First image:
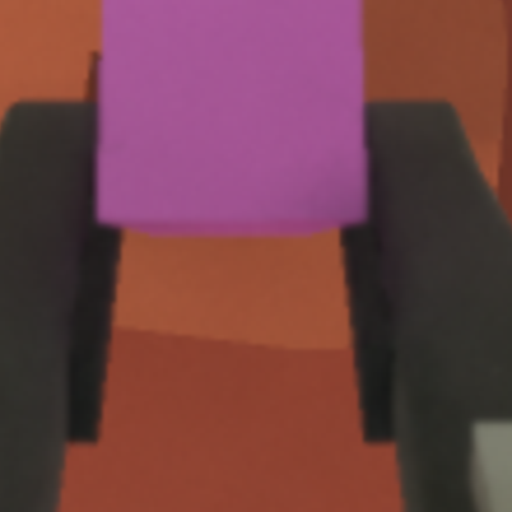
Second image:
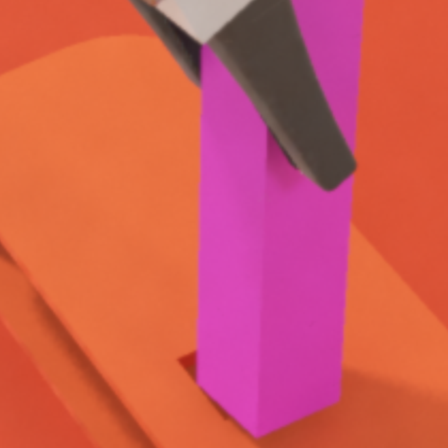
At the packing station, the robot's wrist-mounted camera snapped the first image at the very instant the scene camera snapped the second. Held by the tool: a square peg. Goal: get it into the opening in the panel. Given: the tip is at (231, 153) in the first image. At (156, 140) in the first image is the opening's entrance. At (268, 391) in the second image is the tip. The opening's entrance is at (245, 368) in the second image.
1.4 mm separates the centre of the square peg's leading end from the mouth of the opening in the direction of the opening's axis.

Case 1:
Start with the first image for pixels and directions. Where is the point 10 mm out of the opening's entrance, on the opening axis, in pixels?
(153, 155)

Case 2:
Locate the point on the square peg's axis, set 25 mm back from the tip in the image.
(231, 137)

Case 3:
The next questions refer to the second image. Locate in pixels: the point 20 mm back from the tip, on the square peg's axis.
(272, 275)

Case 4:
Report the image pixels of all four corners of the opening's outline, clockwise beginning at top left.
(176, 359), (265, 317), (315, 377), (225, 421)

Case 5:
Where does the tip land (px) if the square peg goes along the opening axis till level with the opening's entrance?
(269, 399)

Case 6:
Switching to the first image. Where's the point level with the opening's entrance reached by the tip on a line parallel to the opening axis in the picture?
(231, 151)

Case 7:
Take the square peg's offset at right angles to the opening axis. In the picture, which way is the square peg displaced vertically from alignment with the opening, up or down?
Down

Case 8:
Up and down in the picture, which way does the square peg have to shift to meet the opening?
Up

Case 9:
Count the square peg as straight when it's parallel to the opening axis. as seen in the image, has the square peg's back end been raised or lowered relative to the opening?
it's been raised.

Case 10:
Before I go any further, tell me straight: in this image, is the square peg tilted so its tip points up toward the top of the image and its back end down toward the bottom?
No

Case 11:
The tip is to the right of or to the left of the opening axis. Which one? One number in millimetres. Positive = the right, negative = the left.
6.8

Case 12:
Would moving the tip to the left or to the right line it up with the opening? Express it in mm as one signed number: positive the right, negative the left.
-6.8

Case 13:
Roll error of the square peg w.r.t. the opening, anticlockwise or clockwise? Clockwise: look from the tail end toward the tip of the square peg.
Anticlockwise

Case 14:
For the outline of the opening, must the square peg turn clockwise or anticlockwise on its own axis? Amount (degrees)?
7.0° clockwise

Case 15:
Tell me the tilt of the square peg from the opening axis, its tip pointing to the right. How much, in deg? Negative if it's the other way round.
0.7

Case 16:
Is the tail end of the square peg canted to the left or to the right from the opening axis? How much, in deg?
0.7° left

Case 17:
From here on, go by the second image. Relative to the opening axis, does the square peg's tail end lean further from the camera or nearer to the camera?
Further

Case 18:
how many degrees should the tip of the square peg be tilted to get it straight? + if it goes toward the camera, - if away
-5.6°

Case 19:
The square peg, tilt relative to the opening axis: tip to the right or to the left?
Left

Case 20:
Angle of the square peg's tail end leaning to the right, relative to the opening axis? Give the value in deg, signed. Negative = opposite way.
8.2
